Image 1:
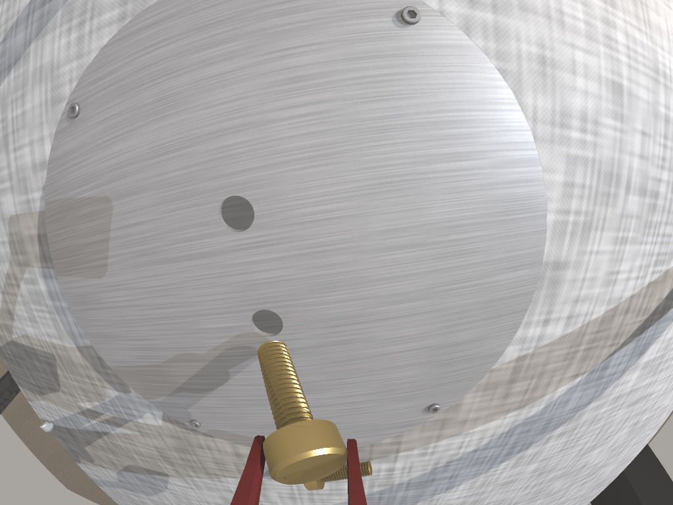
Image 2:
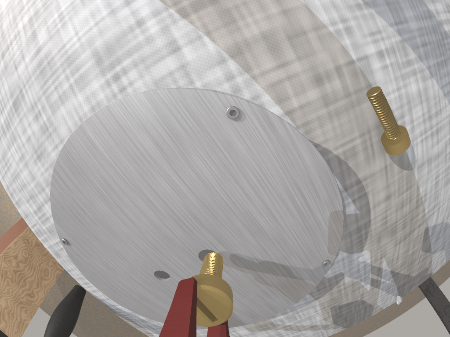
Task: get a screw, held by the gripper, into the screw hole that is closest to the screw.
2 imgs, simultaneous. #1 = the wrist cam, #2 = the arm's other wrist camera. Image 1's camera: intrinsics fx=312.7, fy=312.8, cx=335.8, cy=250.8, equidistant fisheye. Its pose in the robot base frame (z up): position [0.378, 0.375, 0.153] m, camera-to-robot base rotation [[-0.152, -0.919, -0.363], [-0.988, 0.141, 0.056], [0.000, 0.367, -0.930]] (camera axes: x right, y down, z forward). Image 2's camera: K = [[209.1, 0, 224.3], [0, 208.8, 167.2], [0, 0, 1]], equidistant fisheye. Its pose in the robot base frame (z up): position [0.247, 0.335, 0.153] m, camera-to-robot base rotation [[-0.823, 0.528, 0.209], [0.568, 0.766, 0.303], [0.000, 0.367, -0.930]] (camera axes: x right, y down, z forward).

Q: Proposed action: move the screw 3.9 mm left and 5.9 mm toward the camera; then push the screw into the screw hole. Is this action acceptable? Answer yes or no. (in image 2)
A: No. That move goes the wrong way. Tilt the screw's back end 4° right and 22° away from the camera, pivoting on its tip. Shift the screw 3.9 mm left and 5.9 mm away from the camera. Then slide it straight in.
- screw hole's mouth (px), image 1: [266, 323]
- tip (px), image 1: [272, 350]
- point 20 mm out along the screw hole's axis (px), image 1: [255, 357]
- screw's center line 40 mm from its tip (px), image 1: [302, 444]
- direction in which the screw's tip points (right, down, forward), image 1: [-0.35, -0.47, 0.81]
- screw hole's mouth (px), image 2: [207, 256]
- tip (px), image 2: [213, 260]
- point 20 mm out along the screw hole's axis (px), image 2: [205, 279]
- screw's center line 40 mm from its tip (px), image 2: [206, 297]
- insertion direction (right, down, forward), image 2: [0.00, -0.37, 0.93]
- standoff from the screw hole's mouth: 8.8 mm
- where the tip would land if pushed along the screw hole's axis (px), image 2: [214, 250]
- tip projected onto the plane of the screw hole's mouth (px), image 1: [276, 336]
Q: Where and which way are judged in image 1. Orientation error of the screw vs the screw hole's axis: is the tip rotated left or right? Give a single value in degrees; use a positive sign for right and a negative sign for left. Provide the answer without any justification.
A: -22
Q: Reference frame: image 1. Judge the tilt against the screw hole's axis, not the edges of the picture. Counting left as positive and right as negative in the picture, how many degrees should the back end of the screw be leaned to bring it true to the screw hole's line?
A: 22°
